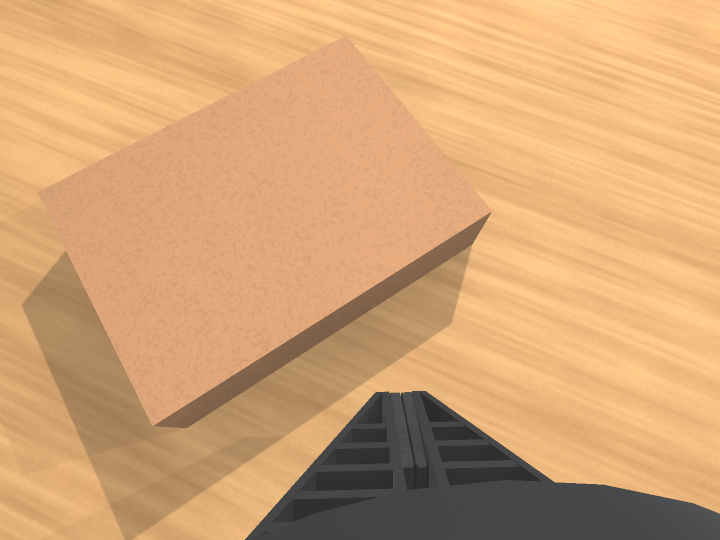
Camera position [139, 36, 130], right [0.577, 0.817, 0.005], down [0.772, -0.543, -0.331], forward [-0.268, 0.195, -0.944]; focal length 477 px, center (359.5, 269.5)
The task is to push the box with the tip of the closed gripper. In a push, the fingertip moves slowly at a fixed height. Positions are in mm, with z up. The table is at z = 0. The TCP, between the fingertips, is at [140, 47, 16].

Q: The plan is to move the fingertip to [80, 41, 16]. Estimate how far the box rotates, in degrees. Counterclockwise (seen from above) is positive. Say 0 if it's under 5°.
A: -21
